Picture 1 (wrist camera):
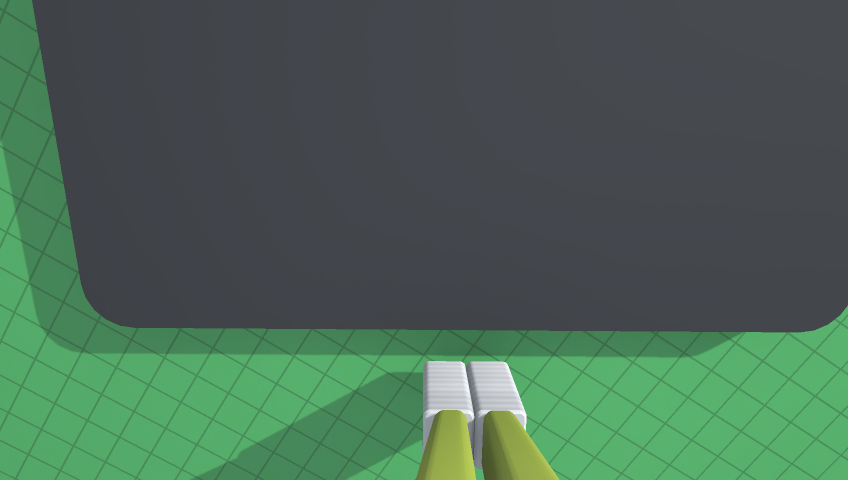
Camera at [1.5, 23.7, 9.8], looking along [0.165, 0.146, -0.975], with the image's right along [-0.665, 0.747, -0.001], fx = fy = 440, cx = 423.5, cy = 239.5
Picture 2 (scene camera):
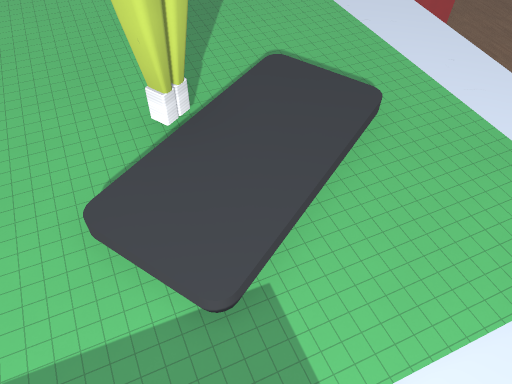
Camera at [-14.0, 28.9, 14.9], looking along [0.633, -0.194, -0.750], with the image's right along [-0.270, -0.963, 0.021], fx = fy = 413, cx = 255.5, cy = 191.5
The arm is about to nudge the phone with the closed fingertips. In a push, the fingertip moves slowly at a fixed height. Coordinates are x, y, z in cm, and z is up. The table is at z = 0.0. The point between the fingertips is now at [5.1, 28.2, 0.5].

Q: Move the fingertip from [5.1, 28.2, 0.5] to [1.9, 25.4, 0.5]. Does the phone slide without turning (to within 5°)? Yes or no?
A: Yes
